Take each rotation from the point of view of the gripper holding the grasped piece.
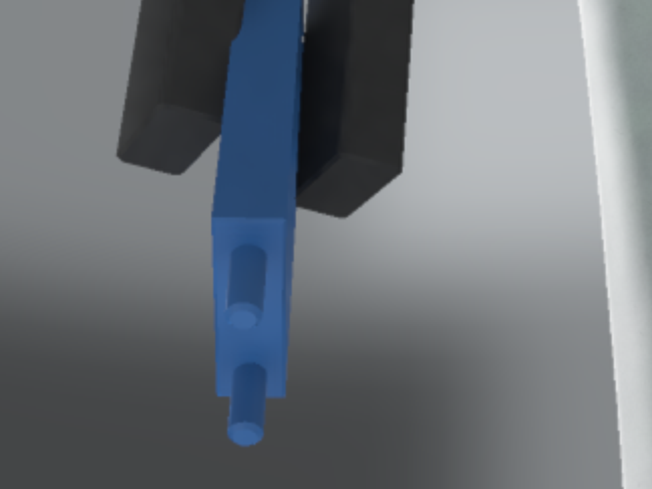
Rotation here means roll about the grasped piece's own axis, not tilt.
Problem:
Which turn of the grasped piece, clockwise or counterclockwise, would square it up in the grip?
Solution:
counterclockwise
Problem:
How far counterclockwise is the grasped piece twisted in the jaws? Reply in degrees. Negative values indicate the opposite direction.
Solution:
-23
